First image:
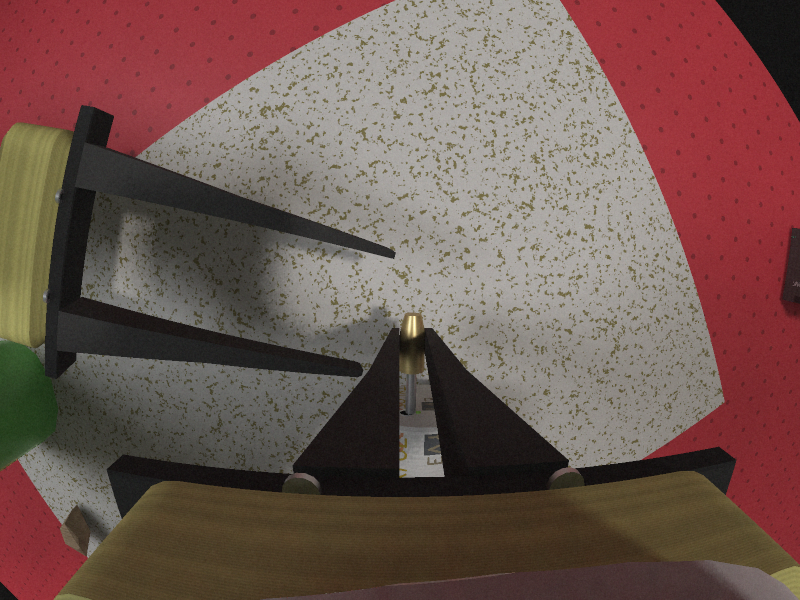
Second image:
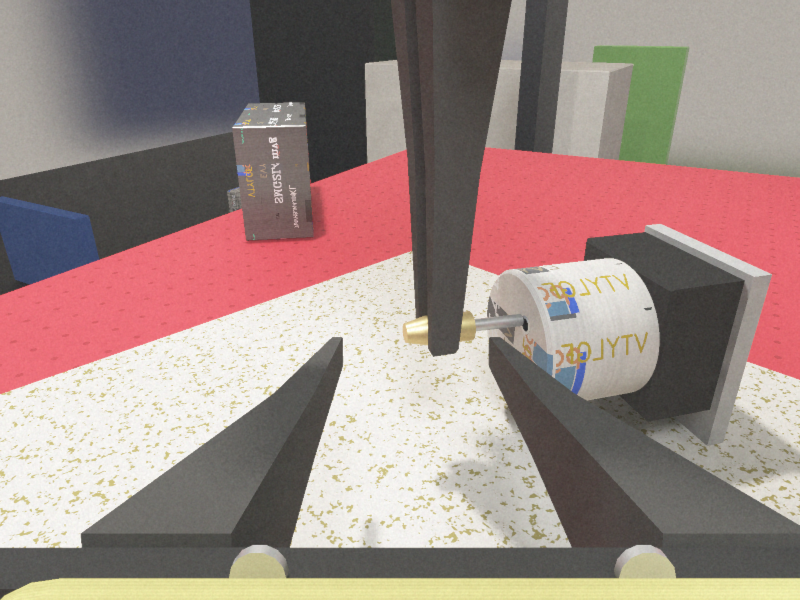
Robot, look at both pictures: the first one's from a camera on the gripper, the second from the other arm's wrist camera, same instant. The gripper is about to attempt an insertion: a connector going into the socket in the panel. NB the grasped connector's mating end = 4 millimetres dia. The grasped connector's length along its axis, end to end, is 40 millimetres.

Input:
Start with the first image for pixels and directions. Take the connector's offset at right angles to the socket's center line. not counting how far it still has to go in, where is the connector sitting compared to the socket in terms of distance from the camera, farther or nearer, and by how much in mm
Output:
nearer, 1 mm

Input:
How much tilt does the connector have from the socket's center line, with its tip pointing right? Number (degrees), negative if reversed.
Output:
-1
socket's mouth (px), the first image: [405, 412]
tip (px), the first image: [410, 413]
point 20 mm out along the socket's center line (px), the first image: [405, 364]
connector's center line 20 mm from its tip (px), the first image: [411, 365]
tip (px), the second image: [522, 319]
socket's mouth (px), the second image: [525, 324]
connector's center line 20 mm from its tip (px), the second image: [464, 326]
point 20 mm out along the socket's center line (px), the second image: [467, 333]
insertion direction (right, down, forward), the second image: [0.96, -0.12, 0.24]
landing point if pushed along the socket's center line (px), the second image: [522, 319]
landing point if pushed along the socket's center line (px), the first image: [410, 413]

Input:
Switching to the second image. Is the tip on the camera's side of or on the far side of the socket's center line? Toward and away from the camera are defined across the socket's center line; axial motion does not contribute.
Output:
far side

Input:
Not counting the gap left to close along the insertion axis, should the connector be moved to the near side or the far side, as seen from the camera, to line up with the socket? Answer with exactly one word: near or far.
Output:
near
